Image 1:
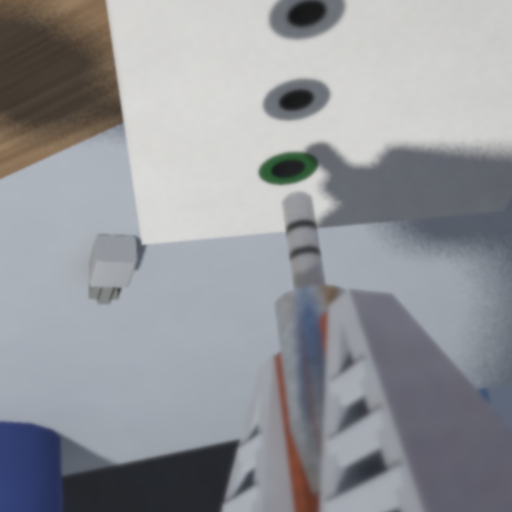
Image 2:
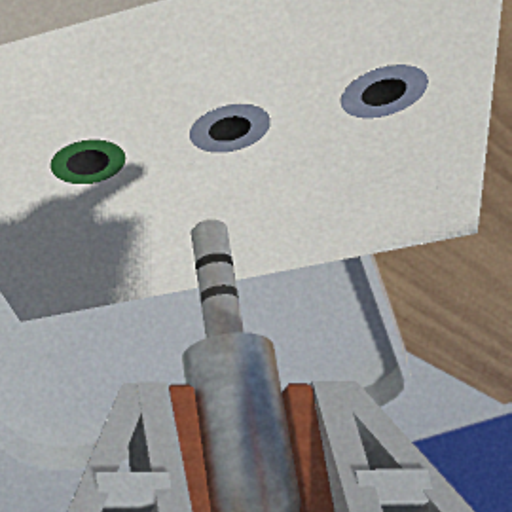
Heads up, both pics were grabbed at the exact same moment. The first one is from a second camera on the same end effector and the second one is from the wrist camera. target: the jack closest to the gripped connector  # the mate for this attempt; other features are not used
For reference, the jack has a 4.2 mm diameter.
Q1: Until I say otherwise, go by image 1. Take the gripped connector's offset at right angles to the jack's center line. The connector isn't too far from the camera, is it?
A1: Yes, it is.

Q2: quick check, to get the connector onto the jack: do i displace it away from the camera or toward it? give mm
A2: toward the camera, 3 mm

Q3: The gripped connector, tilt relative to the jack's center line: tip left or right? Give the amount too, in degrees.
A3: 0°

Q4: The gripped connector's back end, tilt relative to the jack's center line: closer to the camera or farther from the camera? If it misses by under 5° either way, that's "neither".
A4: neither

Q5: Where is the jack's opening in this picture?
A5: (296, 100)

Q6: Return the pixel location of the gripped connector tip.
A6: (296, 196)

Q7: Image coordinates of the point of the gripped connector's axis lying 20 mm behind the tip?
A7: (319, 350)

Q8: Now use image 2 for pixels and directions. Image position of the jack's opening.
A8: (229, 128)

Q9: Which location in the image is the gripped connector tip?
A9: (208, 225)

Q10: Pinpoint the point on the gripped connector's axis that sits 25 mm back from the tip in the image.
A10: (244, 463)

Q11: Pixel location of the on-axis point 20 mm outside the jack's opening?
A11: (258, 299)

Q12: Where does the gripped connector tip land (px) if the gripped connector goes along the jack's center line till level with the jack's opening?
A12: (193, 130)

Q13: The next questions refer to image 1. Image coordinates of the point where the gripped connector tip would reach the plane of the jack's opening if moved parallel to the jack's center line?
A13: (284, 118)
